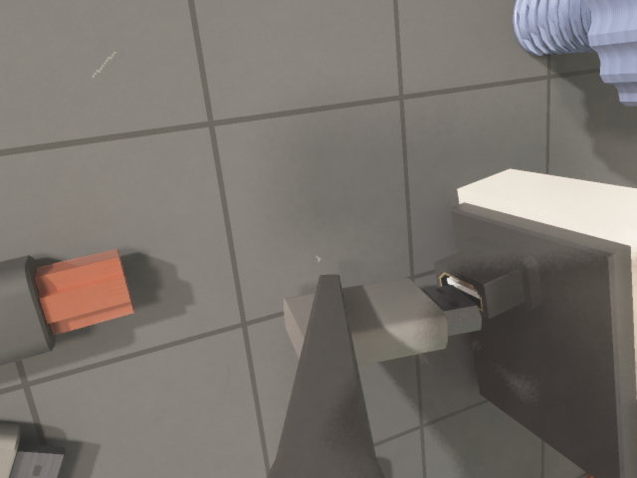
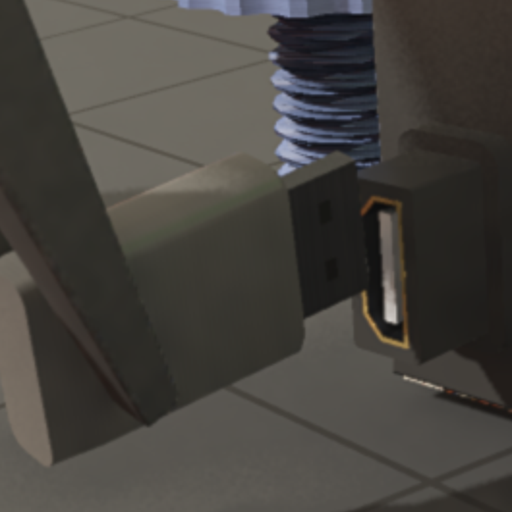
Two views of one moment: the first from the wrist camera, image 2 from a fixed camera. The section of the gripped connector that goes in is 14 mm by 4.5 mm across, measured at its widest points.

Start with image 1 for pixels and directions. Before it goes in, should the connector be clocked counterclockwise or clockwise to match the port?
counterclockwise

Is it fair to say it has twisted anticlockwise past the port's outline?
No

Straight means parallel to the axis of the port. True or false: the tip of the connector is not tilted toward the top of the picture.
True

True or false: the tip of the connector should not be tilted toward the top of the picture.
False

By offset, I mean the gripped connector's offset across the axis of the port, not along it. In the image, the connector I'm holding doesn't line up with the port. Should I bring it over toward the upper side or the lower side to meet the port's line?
upper

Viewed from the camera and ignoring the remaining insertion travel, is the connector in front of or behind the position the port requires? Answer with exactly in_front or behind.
in_front
